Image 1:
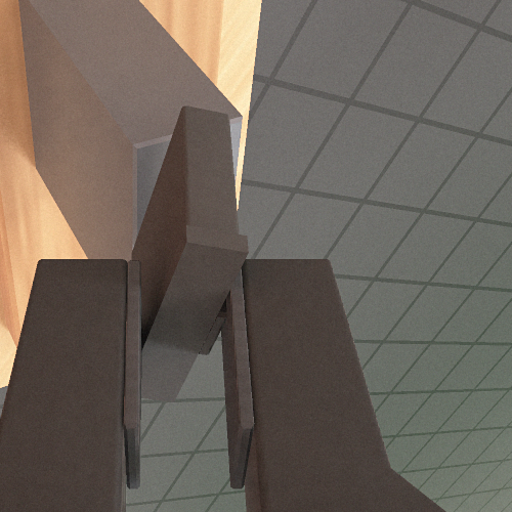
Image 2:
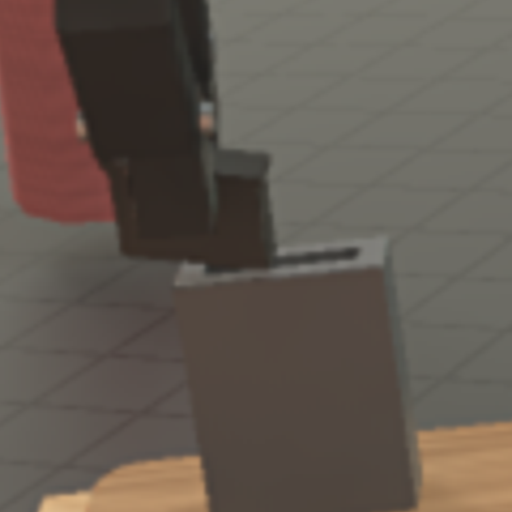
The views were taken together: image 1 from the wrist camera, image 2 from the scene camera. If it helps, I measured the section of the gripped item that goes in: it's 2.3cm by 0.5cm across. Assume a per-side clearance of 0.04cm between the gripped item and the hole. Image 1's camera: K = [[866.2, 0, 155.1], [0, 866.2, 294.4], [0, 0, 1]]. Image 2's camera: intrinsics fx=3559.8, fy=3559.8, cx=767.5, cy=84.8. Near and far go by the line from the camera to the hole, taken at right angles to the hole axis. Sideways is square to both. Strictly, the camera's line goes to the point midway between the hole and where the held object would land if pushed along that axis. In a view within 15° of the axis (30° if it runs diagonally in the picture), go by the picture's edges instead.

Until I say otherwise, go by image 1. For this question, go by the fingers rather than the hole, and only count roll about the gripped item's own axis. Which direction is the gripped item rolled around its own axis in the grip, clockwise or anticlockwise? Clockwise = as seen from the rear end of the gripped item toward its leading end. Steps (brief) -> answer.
Across its leading end, its midline runs from [154, 185] to [198, 193]
Square in the fingers, that would run from [153, 189] to [199, 189]
So it's rolled about 14° clockwise
=> clockwise
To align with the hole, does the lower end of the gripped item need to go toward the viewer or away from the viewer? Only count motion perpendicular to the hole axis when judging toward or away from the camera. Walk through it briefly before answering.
Image 1: leading end at [176, 189], hole at [184, 237]
Image 2: leading end at [199, 254], hole at [281, 261]
Let g be the gap along the axis, d the offset away from image 1's camera, and s the offset to the right in image 1
s ≈ 2.5 mm
In image 1 it looks -4.8 mm out along the axis: 0.76 g + 0.65 d - 0.01 s = -4.8
In image 2 it looks -11.9 mm across the axis (right is positive): 0.94 d - 0.33 s = -11.9
Solving: g = 3.8 mm, d = -11.8 mm
=> away
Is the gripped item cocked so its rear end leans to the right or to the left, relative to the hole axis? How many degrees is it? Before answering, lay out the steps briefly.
Leading end at [176, 189]
10 mm back along its center line: [177, 257]
If it were straight, that would be at [218, 246]
The difference has a component of 39.0 px to the left
At about 9.77 px/mm, that's 39.0 / 9.77 = 4.0 mm
Its rear end leans asin(4.0 / 10) = 24° that way, so its leading end points to the right
=> 24 degrees left
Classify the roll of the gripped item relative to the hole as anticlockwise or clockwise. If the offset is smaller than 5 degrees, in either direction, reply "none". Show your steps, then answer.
Across its leading end, its midline runs from [154, 185] to [198, 193]
Matched to the hole, that would run from [153, 188] to [199, 189]
So it's rolled about 12° clockwise
=> clockwise
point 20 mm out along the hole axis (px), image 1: [264, 352]
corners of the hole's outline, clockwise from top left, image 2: [205, 263], [361, 246], [358, 259], [201, 276]
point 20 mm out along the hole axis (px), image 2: [262, 135]
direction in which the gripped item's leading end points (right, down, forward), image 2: [0.01, 0.76, 0.66]
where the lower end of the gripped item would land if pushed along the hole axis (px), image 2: [203, 277]
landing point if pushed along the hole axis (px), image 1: [162, 170]
